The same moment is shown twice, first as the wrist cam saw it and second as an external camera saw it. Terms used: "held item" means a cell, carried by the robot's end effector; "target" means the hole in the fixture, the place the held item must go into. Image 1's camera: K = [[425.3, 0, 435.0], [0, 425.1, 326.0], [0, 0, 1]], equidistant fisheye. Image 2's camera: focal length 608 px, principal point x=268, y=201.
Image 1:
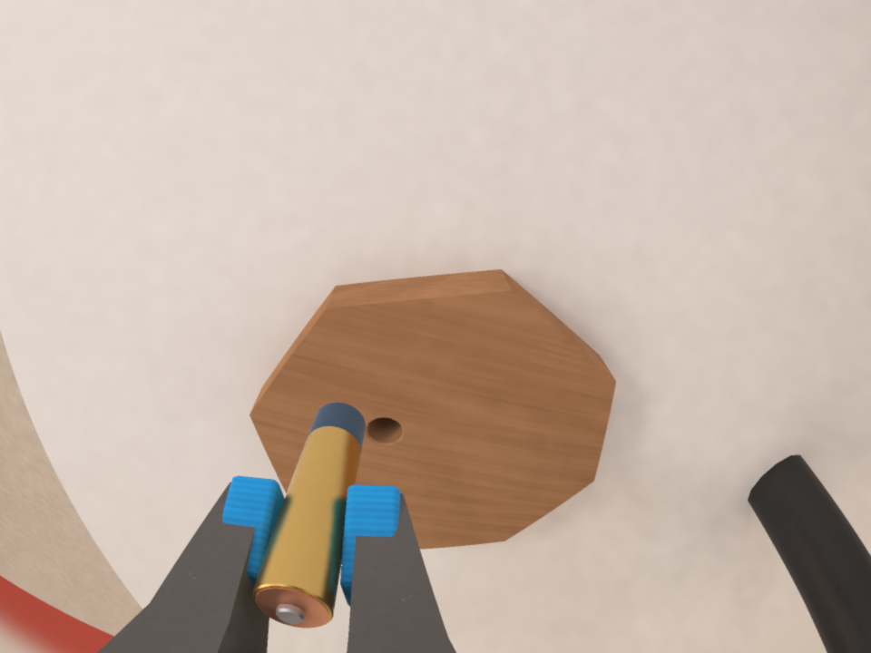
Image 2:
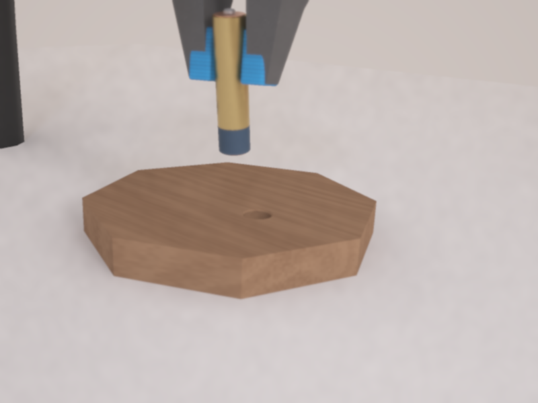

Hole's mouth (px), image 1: x=384, y=431
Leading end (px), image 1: x=340, y=423
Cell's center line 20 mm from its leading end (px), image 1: x=322, y=488
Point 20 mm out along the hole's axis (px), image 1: x=381, y=480
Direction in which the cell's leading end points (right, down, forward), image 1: [-0.04, -0.34, 0.94]
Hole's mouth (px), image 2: x=257, y=214
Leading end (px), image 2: x=234, y=150
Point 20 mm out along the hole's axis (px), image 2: x=259, y=166
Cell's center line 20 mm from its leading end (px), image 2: x=232, y=91
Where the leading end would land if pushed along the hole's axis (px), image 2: x=232, y=245
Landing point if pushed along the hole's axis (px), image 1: x=358, y=338
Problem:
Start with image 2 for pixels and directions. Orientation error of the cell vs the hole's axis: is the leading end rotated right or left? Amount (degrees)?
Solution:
Right, 3°
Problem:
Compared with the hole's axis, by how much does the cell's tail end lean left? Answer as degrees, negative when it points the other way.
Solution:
3
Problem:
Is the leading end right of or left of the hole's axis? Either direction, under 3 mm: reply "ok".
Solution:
Left
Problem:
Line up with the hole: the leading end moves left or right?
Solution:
Right
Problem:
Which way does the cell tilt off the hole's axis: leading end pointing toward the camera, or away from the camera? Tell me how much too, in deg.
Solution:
Away, 8°
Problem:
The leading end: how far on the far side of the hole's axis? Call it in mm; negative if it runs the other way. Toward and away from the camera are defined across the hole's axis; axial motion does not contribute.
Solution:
-33.5
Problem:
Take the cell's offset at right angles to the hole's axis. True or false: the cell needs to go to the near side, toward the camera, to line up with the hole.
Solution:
False
